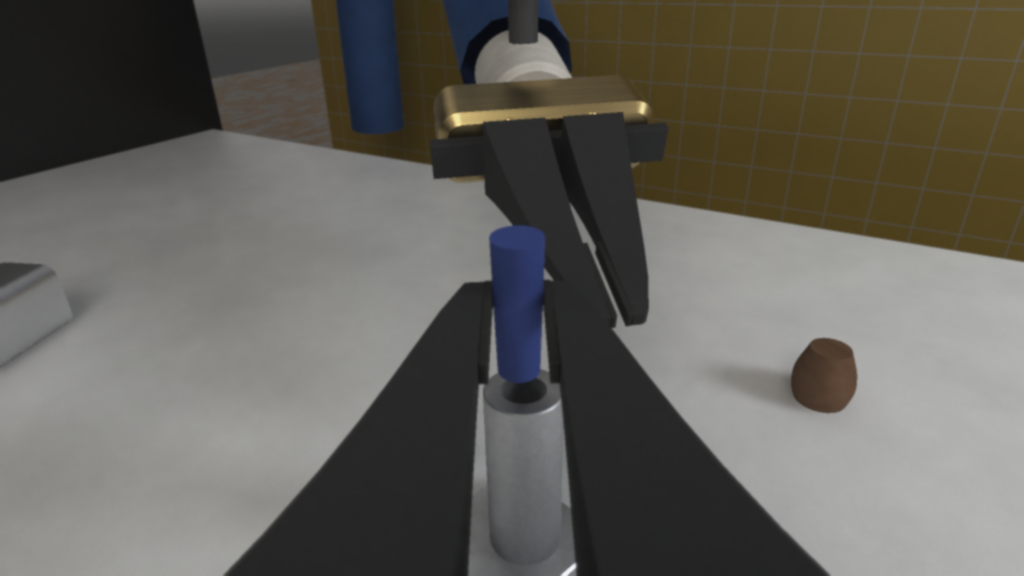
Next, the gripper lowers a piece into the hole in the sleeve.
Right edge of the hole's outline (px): (547, 389)
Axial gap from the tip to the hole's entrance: 6.2 mm
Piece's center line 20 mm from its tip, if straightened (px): (517, 301)
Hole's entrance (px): (523, 389)
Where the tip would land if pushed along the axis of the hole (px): (519, 388)
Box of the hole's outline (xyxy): [500, 375, 546, 403]
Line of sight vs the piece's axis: 53°
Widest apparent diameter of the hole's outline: 47 px
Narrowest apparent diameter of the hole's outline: 28 px
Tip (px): (519, 369)
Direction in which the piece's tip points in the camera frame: [0.02, 0.87, 0.49]
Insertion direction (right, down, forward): [0.02, 0.89, 0.45]

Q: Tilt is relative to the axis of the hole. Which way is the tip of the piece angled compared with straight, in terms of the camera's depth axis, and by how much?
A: Away from the camera, 2°

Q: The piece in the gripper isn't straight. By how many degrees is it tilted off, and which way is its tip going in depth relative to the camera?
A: 2°, tip away from the camera
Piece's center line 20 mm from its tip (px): (518, 303)
